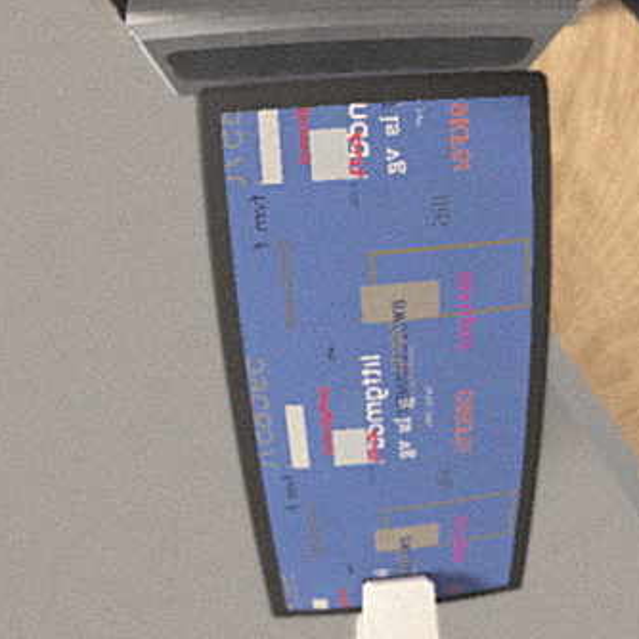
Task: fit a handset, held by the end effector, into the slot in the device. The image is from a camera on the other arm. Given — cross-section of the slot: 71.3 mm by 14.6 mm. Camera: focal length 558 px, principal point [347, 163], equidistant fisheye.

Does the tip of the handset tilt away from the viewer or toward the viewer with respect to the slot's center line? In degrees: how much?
Toward, 18.4°
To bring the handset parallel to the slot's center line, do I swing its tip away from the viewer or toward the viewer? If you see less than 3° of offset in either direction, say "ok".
Away
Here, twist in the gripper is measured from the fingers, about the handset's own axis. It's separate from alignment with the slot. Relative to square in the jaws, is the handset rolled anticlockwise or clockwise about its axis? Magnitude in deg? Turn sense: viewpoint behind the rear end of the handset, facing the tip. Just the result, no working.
Anticlockwise, 0.1°
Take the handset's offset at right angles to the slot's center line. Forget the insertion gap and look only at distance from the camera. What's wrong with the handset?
Too close to the camera.
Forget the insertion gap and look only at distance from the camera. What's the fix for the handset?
Move it away from the camera.
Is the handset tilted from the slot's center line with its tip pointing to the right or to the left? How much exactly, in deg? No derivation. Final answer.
Right, 1.1°
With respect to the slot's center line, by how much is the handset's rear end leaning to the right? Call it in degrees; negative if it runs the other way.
-1.1
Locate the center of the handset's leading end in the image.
[374, 76]
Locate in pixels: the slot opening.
[353, 57]
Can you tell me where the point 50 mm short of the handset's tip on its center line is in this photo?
[388, 331]
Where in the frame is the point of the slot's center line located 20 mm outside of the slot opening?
[360, 157]
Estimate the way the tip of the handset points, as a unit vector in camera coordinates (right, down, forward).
[-0.06, -0.99, -0.09]
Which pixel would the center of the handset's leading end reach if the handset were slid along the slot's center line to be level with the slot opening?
[372, 52]
